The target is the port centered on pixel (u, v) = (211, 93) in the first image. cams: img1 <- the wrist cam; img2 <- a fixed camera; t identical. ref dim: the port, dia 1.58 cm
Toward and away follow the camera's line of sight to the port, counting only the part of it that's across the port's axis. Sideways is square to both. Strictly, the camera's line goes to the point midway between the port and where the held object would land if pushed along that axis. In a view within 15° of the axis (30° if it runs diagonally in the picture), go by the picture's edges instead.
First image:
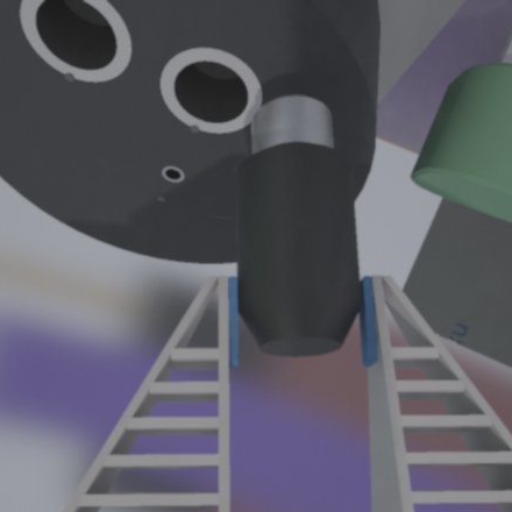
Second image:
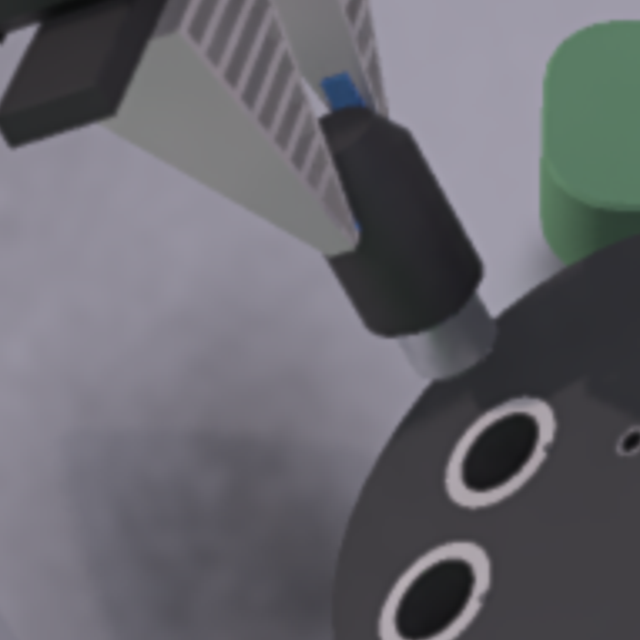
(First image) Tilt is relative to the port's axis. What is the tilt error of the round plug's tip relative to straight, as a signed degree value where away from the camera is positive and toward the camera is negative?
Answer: -9°
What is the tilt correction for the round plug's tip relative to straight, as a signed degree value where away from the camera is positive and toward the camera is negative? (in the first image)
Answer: +9°
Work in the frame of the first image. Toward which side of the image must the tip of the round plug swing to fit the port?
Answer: Right
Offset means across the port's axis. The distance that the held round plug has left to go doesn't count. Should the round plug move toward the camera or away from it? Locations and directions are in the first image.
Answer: away
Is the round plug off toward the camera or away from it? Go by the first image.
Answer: toward
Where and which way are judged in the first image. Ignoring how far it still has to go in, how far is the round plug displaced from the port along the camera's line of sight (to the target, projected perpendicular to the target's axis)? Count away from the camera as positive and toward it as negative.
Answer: -5.9 mm
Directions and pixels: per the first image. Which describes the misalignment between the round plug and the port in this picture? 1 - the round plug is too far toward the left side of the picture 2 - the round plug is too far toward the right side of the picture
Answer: 2
